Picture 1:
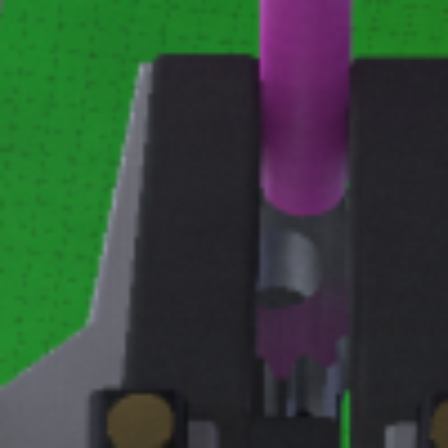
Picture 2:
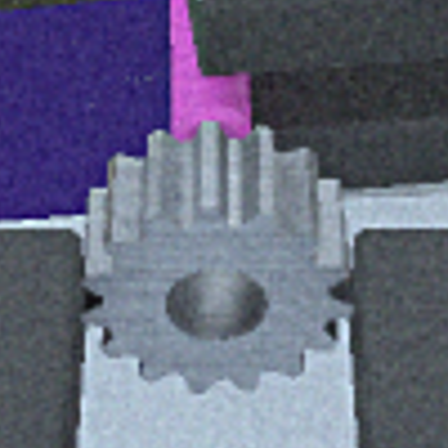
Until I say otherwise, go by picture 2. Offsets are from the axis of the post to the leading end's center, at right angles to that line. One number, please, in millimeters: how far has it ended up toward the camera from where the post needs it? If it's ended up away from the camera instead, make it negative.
+2.5 mm
